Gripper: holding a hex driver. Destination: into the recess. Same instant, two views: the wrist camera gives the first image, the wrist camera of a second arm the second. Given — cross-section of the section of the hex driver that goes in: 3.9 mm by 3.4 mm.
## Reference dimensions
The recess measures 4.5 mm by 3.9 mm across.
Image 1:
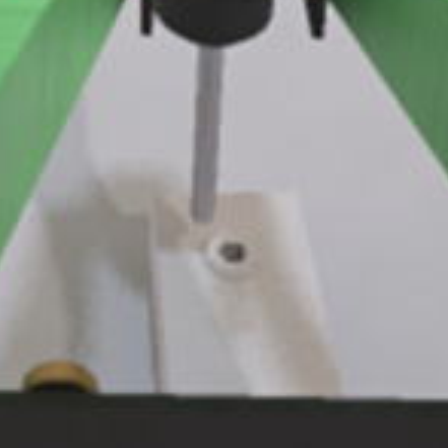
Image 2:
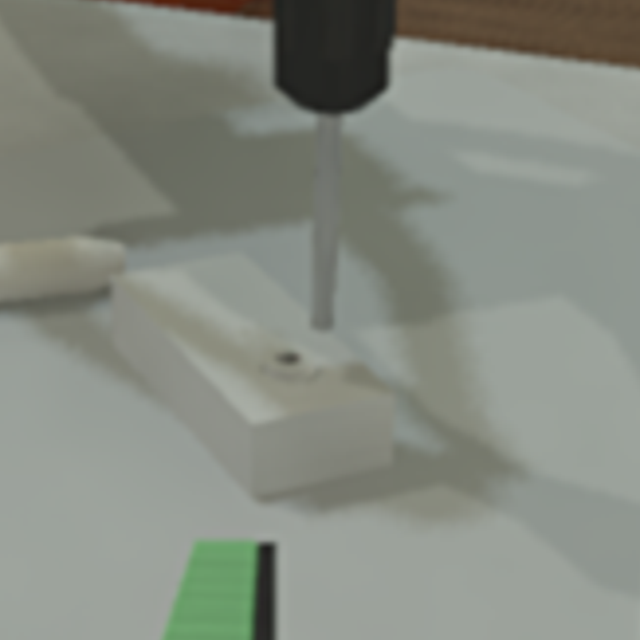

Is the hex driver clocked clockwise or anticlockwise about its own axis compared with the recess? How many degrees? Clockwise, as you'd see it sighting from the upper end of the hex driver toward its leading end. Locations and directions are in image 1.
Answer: Hard to tell from this view: somewhere between 13 deg clockwise and 23 deg anticlockwise. A closer look or another angle would help.

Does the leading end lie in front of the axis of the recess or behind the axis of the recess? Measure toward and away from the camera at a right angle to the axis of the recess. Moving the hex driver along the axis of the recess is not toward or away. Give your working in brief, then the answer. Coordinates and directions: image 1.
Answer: Image 1: leading end at [202, 216], recess at [232, 251]
Image 2: leading end at [322, 327], recess at [288, 357]
Let g be the gap along the axis, d the offset away from image 1's camera, and s the offset to the right in image 1
s ≈ -5.0 mm
In image 1 it looks 4.5 mm out along the axis: 0.67 g + 0.74 d + 0.01 s = 4.5
In image 2 it looks 5.0 mm out along the axis: 0.88 g - 0.44 d - 0.14 s = 5.0
Solving: g = 5.5 mm, d = 1.2 mm
Answer: behind

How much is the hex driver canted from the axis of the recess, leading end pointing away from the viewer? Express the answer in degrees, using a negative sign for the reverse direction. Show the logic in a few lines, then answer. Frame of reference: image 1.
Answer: Leading end at [202, 216]
30 mm back along its center line: [210, 65]
If it were straight, that would be at [210, 65]
The difference has a component of 0.0 px toward the viewer
At about 4.54 px/mm, that's 0.0 / 4.54 = 0.0 mm
Its upper end leans asin(0.0 / 30) = 0° that way
Answer: 0
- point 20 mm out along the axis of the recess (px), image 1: [238, 154]
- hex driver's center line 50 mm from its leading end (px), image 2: [333, 25]
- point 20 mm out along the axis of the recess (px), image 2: [291, 243]
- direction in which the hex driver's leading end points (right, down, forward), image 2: [-0.02, 0.89, 0.45]
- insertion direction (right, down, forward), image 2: [-0.02, 0.89, 0.45]
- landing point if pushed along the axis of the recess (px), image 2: [320, 357]
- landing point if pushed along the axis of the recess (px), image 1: [201, 242]
